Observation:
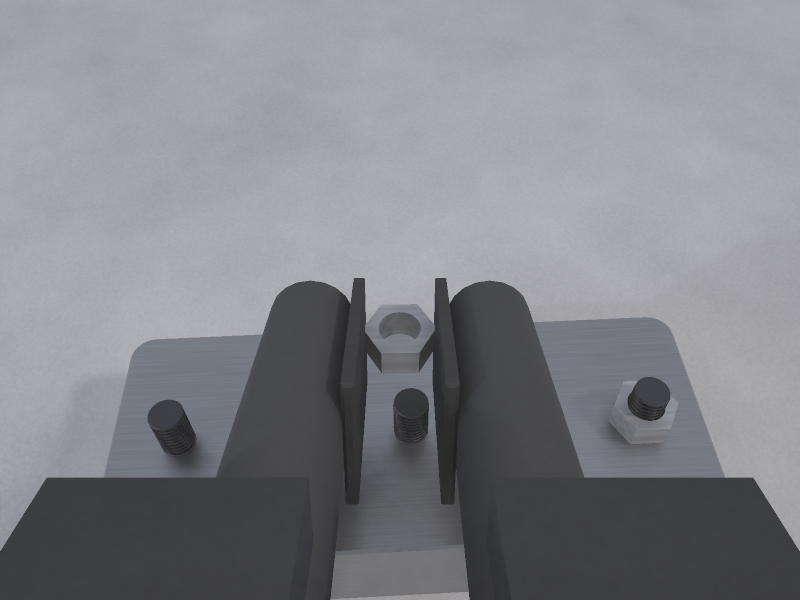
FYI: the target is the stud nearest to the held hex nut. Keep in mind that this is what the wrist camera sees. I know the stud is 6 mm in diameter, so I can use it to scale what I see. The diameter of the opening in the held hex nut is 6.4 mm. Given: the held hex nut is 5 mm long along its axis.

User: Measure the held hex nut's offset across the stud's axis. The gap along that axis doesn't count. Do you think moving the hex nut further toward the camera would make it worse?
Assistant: No

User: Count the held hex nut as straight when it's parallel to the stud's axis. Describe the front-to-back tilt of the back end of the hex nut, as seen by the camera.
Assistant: Leaning away from the camera

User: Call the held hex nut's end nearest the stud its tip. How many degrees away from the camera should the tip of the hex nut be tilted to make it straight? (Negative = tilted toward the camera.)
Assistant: 4°

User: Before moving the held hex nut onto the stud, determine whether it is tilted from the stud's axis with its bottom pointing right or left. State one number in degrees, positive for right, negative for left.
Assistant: -1
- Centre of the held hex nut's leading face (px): (399, 349)
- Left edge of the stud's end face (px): (393, 402)
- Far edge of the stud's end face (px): (410, 387)
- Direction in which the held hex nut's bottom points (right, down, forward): [0.00, 0.68, 0.73]
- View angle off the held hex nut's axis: 39 degrees
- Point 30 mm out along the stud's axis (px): (411, 282)
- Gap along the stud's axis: 10.7 mm
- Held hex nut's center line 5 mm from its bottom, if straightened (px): (399, 329)
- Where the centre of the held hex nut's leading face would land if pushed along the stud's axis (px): (400, 386)
